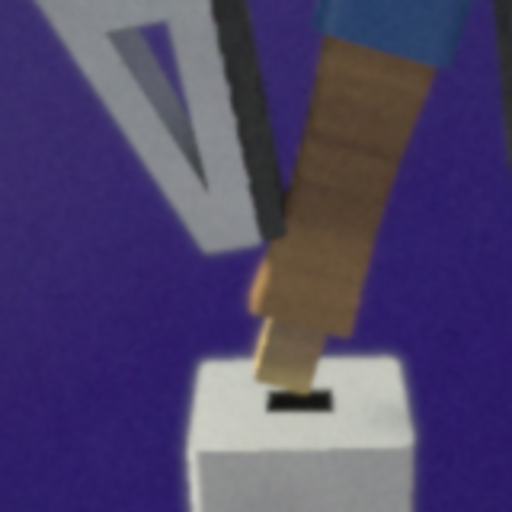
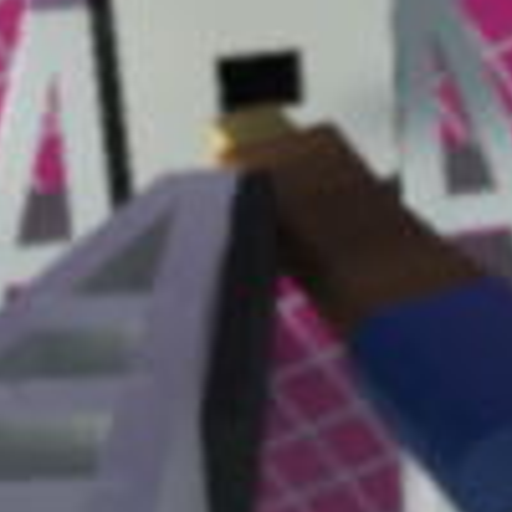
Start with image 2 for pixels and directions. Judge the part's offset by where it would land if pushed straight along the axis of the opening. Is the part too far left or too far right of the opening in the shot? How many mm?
Left, 2.0 mm
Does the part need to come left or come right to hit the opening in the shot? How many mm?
Right, 2.0 mm
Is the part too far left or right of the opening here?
left
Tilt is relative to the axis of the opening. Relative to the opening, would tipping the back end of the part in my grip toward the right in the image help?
No
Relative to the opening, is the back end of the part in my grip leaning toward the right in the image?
Yes
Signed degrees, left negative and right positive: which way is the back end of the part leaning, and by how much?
+16°
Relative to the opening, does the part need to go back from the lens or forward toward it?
Forward toward the lens, 2.1 mm.
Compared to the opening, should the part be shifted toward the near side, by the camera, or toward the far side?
Toward the near side, 2.1 mm.
